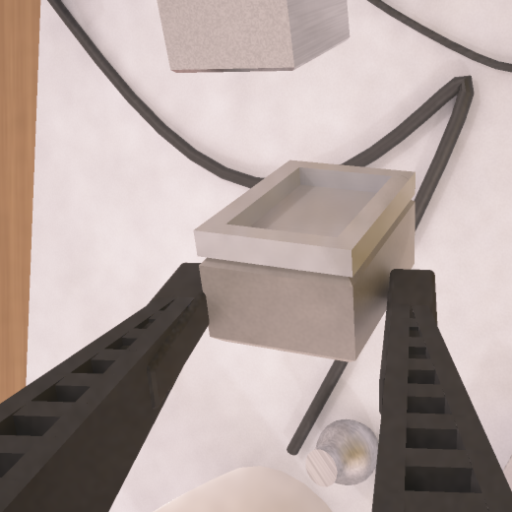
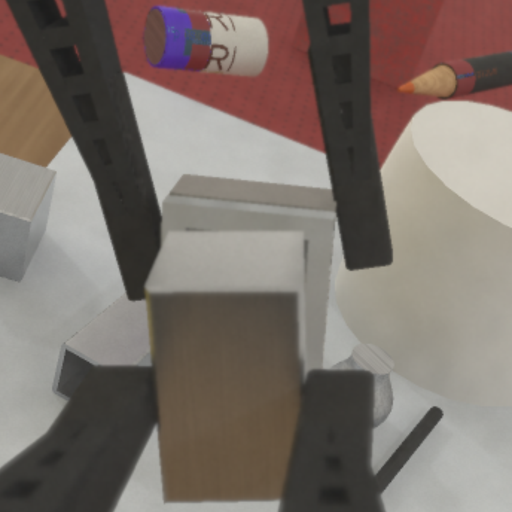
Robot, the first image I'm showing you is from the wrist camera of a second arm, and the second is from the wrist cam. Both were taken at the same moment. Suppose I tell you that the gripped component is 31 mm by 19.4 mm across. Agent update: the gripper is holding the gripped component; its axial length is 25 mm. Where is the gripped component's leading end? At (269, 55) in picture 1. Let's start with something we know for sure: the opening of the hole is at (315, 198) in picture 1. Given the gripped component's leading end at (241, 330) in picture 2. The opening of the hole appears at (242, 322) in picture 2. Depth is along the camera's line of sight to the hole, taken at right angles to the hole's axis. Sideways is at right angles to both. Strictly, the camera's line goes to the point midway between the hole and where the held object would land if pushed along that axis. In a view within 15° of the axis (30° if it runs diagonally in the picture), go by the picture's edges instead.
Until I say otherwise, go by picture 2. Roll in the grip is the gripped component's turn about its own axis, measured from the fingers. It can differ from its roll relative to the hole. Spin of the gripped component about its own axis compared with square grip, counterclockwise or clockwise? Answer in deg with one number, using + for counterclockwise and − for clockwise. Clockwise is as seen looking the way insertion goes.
0.0
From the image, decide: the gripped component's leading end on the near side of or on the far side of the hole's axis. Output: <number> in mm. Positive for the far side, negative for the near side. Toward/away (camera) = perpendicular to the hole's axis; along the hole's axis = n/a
-9.9
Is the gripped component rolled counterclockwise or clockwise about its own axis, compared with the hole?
counterclockwise
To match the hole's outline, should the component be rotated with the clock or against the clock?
with
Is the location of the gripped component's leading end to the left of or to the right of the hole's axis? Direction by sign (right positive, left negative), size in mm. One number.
0.1
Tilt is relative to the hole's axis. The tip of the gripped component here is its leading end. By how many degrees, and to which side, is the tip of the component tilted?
3.2° to the left
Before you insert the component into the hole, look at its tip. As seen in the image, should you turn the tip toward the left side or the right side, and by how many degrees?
The right side, 3.2 degrees
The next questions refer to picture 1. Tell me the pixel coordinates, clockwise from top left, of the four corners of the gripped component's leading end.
(176, 72), (252, 43), (346, 40), (292, 70)
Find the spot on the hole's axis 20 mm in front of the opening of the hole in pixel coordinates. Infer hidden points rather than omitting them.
(309, 95)
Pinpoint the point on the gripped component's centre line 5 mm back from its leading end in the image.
(265, 23)
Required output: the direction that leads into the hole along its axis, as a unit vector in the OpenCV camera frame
[0.00, 0.88, 0.47]
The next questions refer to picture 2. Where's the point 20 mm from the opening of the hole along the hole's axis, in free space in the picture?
(229, 365)
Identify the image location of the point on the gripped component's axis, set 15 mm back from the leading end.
(234, 369)
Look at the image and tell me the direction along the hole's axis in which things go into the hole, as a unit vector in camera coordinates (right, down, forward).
[-0.02, -0.42, 0.91]
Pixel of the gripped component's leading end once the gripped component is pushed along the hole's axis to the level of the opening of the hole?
(259, 273)
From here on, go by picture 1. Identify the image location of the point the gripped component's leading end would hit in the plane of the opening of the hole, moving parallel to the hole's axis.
(283, 214)
